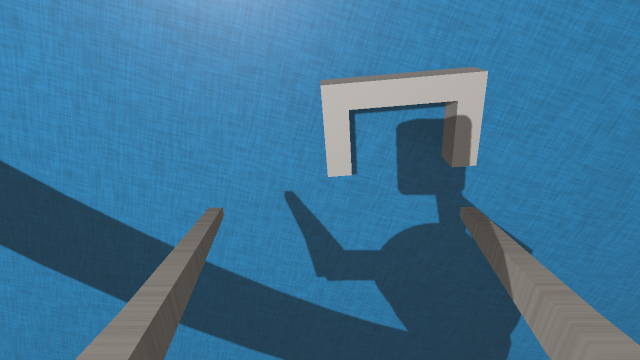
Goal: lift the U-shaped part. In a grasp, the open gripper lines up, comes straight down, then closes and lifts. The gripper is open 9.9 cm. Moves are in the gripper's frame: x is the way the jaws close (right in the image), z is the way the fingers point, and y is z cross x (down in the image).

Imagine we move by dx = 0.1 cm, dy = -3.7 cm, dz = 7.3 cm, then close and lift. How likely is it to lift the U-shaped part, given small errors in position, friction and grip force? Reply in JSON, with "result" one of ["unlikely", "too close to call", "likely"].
{"result": "unlikely"}

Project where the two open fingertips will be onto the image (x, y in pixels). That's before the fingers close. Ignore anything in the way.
(249, 90) and (423, 90)
